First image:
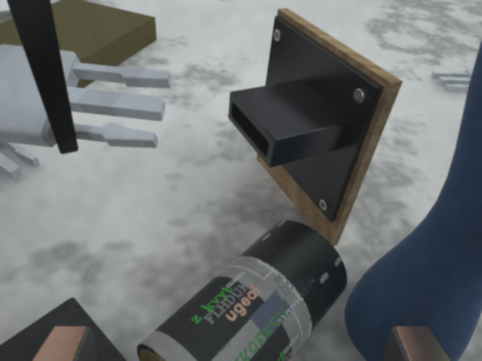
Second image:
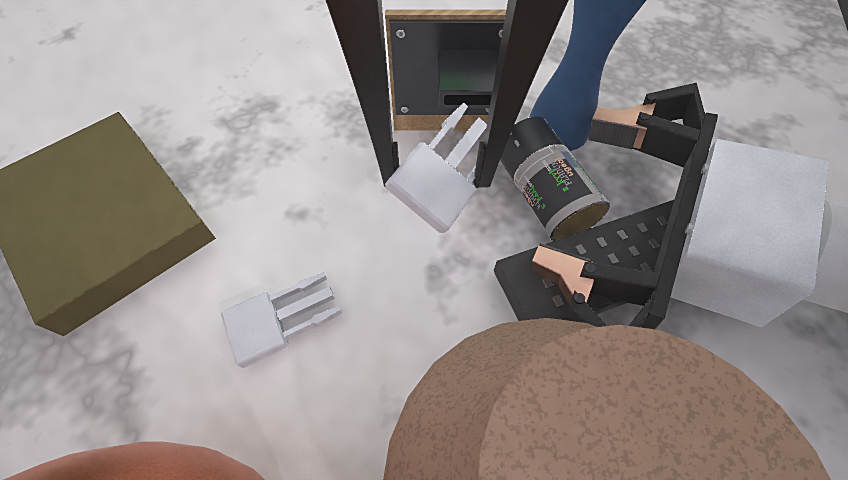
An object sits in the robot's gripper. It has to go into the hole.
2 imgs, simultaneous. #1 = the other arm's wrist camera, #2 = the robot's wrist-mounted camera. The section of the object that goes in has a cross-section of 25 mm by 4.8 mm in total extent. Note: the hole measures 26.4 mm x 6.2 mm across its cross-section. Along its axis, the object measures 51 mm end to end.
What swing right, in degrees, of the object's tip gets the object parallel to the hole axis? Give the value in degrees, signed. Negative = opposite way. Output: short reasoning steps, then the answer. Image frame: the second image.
Tip at [481, 123]
50 mm back along its center line: [416, 207]
If it were straight, that would be at [491, 224]
The difference has a component of 72.9 px left
At about 2.73 px/mm, that's 72.9 / 2.73 = 26.7 mm
Its rear end leans asin(26.7 / 50) = 32° that way, so its tip points right
=> -32

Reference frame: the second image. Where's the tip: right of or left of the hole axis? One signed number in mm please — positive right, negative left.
+3.5

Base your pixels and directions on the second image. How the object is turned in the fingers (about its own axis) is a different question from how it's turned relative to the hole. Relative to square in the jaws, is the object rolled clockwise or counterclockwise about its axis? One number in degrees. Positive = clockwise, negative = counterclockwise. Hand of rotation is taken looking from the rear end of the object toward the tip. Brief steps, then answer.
Across its tip, its midline runs from [461, 105] to [501, 141]
Square in the fingers, that would run from [458, 112] to [505, 134]
So it's rolled about 25° clockwise
=> +25

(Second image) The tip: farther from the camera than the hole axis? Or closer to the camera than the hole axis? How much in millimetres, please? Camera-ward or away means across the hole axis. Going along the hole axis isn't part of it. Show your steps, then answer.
The second image: tip at [481, 123], hole at [471, 100]
The first image: tip at [163, 109], hole at [248, 128]
Let g be the gap along the axis, d the offset away from the second image's camera, and s the offset to the right in the second image
s ≈ 3.5 mm
In the second image it looks 9.9 mm out along the axis: 0.67 g + 0.74 d - 0.01 s = 9.9
In the first image it looks -10.2 mm across the axis (down is positive): 0.88 d + 0.47 s = -10.2
Solving: g = 29.7 mm, d = -13.5 mm
=> closer, 13.5 mm

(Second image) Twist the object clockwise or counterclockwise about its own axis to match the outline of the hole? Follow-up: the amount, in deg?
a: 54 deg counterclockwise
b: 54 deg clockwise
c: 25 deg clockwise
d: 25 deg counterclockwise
d

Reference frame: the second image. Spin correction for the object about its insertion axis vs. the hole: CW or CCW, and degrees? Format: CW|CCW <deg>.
CCW 25
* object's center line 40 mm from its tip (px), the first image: [24, 94]
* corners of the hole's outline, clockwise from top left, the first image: [232, 100], [269, 142], [266, 158], [230, 115]
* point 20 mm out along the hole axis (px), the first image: [192, 140]
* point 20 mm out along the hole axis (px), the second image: [473, 130]
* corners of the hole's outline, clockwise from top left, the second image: [444, 95], [499, 95], [497, 105], [443, 105]
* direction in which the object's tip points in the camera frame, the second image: [0.54, -0.73, 0.41]
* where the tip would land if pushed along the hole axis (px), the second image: [476, 76]
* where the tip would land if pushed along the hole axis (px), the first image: [254, 93]
